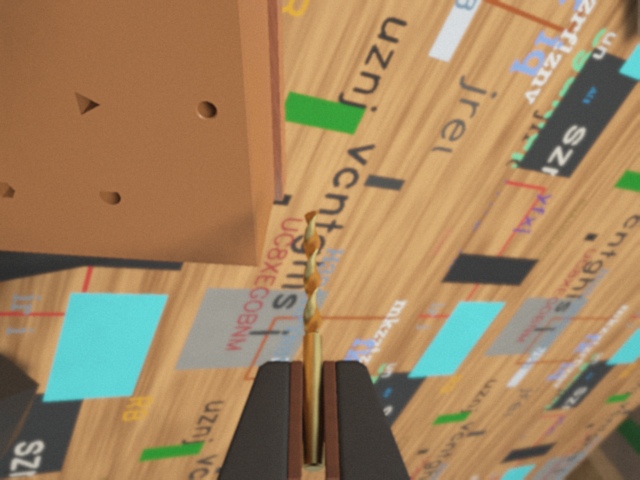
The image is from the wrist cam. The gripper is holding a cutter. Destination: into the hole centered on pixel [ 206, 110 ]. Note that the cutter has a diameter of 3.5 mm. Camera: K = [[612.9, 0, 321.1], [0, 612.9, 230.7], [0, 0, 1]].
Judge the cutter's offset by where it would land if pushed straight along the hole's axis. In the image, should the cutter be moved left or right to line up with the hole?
Left

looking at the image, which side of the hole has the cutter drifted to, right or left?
right

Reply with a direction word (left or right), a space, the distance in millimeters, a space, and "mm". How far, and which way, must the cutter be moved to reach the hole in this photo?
left 26 mm

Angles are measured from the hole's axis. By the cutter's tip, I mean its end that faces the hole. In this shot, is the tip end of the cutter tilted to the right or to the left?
It's tilted to the left.

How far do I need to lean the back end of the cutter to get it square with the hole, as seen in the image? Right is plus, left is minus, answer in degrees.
-7.3°

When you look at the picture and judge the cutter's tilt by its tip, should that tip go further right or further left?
The tip should go further right.

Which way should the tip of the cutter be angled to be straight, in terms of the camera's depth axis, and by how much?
Away from the camera, 8.4°

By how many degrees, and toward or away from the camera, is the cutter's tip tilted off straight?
8.4 degrees, toward the camera.

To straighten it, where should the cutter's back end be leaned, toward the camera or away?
It should be leaned toward the camera.

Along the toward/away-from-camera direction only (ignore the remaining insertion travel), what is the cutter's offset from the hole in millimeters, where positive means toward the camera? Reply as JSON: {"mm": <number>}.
{"mm": -13}

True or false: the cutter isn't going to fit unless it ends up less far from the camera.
True
